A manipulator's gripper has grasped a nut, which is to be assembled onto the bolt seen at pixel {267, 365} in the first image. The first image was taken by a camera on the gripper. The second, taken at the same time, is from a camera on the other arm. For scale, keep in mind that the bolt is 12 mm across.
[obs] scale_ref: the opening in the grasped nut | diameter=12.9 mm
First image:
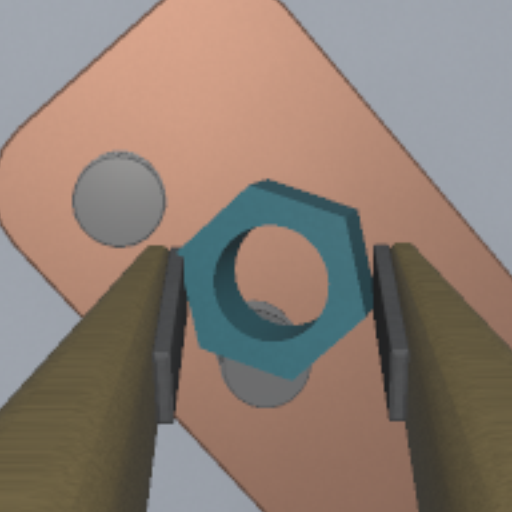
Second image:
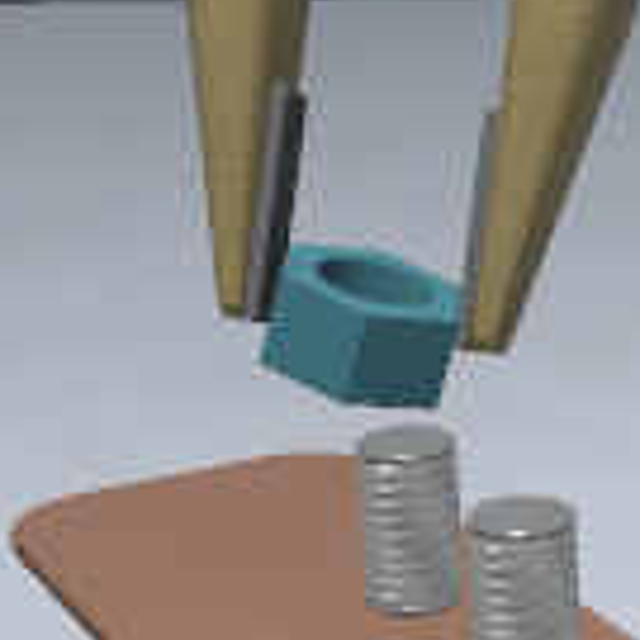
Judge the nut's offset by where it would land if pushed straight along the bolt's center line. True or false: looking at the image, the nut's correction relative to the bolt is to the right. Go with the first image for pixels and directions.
False
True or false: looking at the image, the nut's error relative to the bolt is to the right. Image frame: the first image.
True
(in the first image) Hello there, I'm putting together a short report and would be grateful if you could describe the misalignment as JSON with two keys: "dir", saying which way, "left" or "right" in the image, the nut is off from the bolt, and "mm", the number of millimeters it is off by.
{"dir": "right", "mm": 1}
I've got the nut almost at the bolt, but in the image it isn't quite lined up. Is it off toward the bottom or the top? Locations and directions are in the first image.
top
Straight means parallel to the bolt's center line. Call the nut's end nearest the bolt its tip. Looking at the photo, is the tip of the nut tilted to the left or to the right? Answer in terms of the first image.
To the right.
